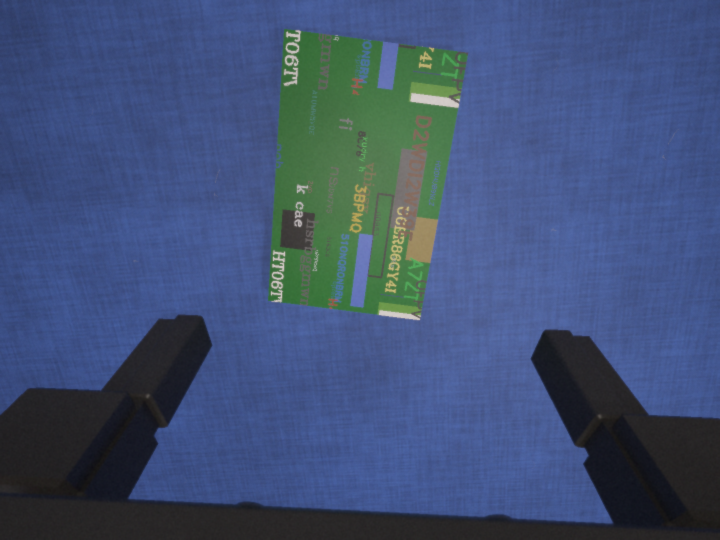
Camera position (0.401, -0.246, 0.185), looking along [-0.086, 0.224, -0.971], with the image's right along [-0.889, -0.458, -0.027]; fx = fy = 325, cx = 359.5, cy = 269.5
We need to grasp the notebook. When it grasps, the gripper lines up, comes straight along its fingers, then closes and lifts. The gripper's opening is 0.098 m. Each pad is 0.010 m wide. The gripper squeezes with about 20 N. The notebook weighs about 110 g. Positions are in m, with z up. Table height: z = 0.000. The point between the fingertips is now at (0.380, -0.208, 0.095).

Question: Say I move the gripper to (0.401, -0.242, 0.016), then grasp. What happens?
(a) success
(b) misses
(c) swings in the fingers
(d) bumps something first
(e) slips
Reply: b

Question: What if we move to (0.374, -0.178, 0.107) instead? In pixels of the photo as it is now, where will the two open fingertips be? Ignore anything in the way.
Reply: (174, 442) and (513, 459)

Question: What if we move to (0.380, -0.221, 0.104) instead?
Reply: (208, 307) and (580, 321)
